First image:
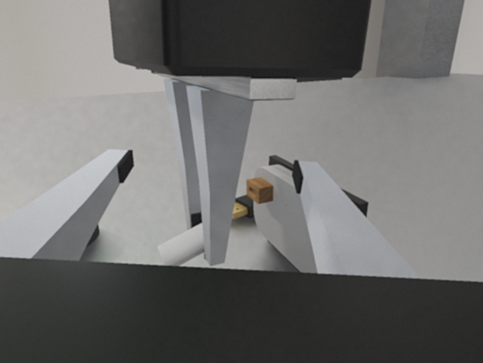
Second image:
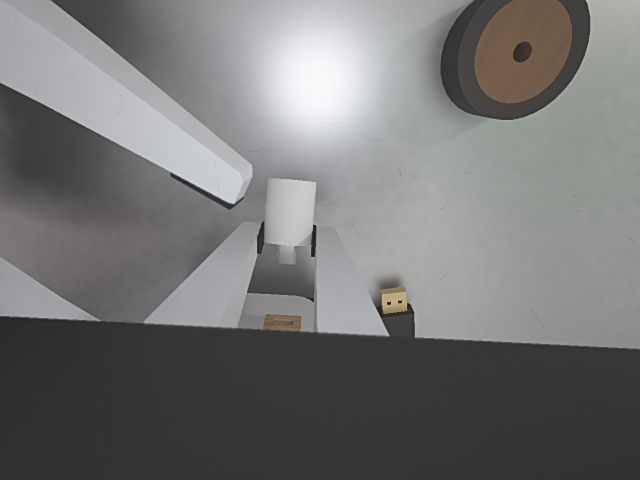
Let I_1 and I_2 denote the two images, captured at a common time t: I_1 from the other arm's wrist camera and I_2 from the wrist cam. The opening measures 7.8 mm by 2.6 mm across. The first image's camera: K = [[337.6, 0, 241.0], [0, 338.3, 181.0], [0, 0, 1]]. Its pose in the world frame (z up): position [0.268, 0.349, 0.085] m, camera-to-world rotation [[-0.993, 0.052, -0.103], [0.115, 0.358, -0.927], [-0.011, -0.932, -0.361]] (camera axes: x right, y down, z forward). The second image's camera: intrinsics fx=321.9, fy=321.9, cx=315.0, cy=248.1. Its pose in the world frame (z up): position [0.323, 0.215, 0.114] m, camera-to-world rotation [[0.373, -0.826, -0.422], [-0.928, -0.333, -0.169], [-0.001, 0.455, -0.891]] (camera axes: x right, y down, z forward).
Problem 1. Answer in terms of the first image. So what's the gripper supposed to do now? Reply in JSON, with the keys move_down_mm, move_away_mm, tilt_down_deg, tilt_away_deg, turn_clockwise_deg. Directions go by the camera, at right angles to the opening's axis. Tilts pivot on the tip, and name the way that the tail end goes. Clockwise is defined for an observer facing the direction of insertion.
{"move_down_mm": -13.7, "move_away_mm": -6.8, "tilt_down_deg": -16, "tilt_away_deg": -10, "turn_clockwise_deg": 0}
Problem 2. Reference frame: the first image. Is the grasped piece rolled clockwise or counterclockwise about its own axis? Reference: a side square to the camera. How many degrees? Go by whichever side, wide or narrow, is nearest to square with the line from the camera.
Can't tell exactly from this view: probably between 52° clockwise and 20° clockwise. A closer look or another angle would help.
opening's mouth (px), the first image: (252,191)
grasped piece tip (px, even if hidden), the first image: (222,226)
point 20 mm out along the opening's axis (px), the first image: (214,198)
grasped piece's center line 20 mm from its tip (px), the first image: (186,246)
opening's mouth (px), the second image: (282,322)
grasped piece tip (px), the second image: (286,263)
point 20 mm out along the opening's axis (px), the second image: (283,276)
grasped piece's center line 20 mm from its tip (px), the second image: (289,212)
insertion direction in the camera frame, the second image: [-0.07, 0.89, 0.45]
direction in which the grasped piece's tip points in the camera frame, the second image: [-0.08, 0.99, 0.15]
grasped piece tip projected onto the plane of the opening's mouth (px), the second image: (285,297)
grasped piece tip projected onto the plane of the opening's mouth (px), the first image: (252,219)
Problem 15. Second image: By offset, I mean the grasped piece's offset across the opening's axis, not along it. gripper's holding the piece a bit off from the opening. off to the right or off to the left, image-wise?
to the right
